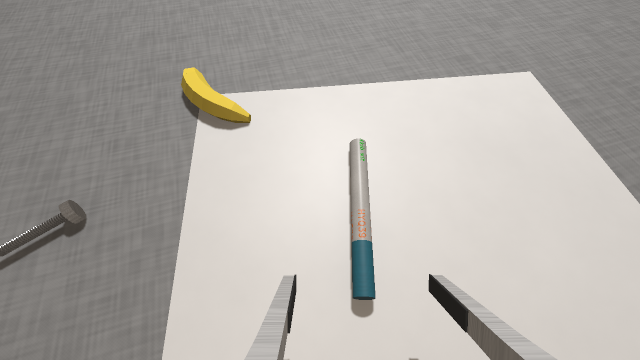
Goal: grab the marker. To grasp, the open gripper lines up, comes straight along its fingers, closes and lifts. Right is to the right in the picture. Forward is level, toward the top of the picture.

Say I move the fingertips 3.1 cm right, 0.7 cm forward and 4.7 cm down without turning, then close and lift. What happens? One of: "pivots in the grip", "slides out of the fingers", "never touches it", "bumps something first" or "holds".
holds
